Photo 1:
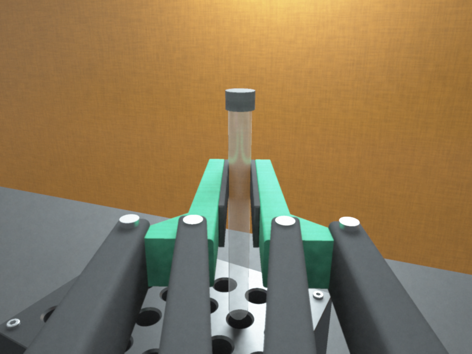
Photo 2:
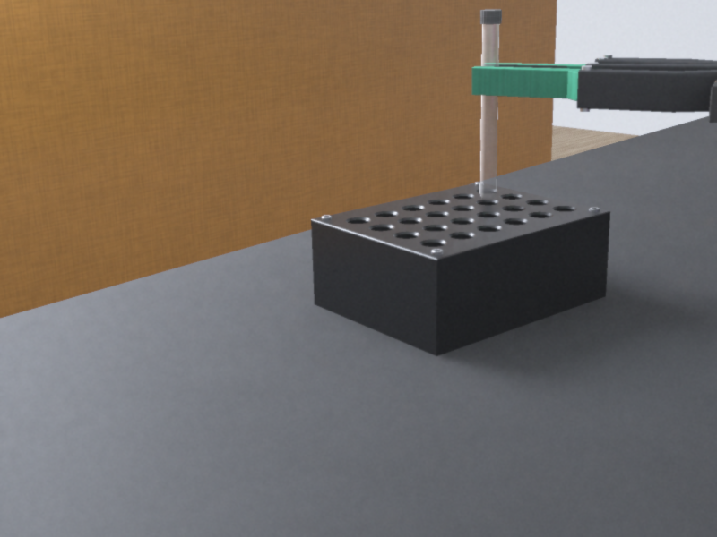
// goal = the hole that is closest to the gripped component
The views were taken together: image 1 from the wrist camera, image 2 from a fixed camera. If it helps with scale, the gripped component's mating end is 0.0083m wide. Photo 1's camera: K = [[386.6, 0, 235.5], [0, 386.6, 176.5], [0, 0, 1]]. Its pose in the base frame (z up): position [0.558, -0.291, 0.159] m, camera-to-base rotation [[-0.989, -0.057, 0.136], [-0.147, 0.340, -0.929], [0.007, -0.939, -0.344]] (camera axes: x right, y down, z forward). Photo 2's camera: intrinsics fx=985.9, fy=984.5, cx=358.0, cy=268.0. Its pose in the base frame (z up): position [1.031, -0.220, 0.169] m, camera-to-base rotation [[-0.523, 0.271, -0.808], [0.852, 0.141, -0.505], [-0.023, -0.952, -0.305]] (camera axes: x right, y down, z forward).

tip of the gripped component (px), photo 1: (238, 317)
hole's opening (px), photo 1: (240, 318)
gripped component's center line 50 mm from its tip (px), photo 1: (239, 210)
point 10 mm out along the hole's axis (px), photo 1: (240, 299)
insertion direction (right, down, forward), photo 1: [-0.01, 0.94, 0.34]
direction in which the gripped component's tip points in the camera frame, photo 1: [0.00, 0.94, 0.34]
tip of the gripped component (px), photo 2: (488, 200)
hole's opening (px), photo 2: (487, 202)
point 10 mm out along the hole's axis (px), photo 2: (488, 183)
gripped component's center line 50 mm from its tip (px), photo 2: (489, 103)
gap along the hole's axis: 1 mm
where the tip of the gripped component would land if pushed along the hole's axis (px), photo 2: (487, 202)
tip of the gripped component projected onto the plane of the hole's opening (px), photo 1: (238, 319)
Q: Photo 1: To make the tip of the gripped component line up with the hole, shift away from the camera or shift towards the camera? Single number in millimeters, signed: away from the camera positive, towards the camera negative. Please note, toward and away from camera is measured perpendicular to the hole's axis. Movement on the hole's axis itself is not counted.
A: 0
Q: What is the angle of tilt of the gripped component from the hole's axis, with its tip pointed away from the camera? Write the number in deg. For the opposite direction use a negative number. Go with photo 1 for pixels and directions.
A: 0
